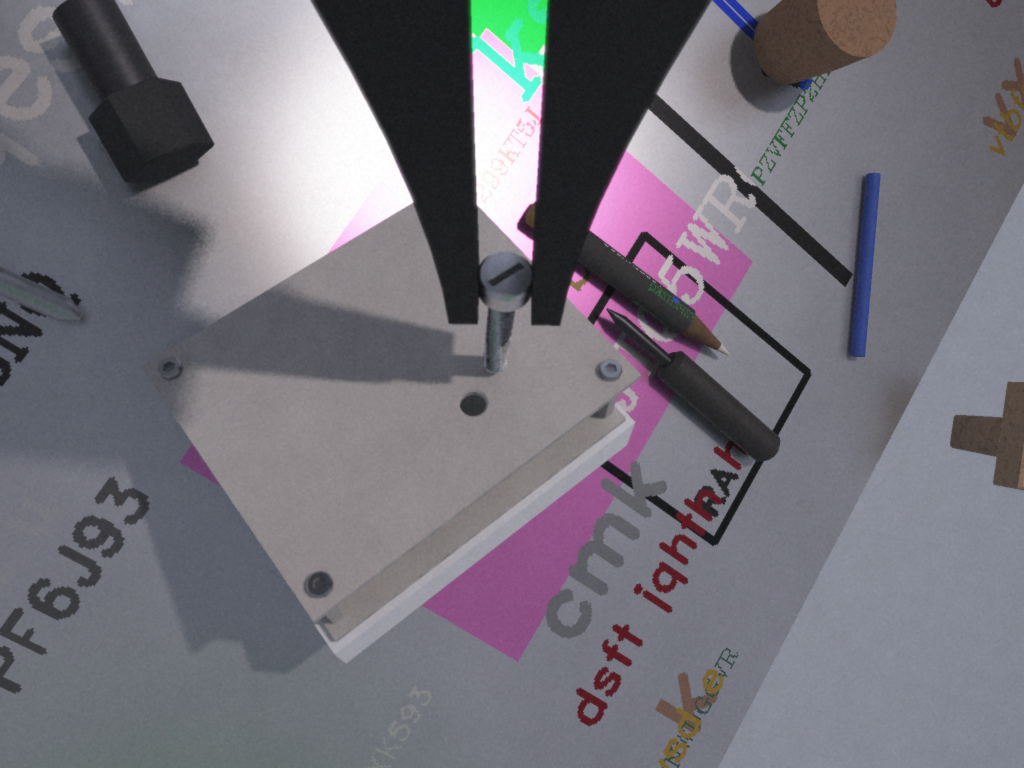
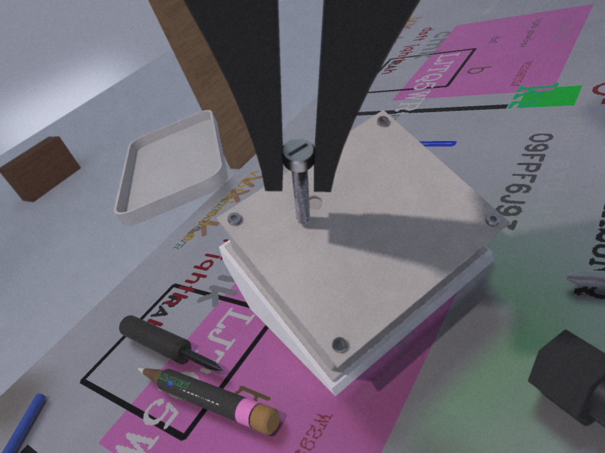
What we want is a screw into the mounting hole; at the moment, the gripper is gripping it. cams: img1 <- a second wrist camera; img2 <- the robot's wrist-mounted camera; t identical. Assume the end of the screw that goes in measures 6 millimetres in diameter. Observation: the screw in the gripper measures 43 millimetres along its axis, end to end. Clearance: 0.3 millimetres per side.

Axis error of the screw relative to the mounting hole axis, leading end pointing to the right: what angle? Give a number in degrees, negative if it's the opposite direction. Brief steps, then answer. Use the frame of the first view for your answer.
Leading end at x=494, y=362
30 mm back along its center line: x=502, y=305
If it were straight, that would be at x=494, y=297
The difference has a component of 7.4 px to the right
At about 4.71 px/mm, that's 7.4 / 4.71 = 1.6 mm
Its back end leans asin(1.6 / 30) = 3° that way, so its leading end points to the left
Answer: -3
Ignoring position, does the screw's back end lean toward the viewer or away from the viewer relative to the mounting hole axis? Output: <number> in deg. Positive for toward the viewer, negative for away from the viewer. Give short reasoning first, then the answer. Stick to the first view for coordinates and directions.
If it were straight, the screw would be seen about 27° from end-on
It's seen about 24° from end-on
Its back end leans 27 - 24 = 3° toward the viewer, so its leading end points away from the viewer
Answer: 3
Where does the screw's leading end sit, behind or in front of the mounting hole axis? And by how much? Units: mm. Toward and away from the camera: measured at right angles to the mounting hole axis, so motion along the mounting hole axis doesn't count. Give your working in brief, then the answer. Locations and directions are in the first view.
The first view: leading end at x=494, y=362, mounting hole at x=472, y=403
The second view: leading end at x=303, y=218, mounting hole at x=315, y=202
Let g be the gap along the axis, d the offset away from the first view's camera, and s the offset to the right in the first view
s ≈ 5.7 mm
In the first view it looks 9.6 mm out along the axis: 0.42 g + 0.91 d - 0.03 s = 9.6
In the second view it looks -7.2 mm out along the axis: 0.51 g - 0.85 d - 0.1 s = -7.2
Solving: g = 2.8 mm, d = 9.5 mm
Answer: 9.5 mm behind
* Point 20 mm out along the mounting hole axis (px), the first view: x=470, y=365
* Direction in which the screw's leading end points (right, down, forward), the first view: [-0.07, 0.38, 0.92]
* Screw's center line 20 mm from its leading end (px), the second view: x=301, y=190
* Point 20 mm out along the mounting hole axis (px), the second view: x=317, y=176
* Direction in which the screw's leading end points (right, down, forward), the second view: [0.04, 0.53, 0.85]
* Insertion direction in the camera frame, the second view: [-0.02, 0.47, 0.88]
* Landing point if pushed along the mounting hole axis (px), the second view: x=303, y=222
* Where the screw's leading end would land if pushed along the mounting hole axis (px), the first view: x=494, y=367
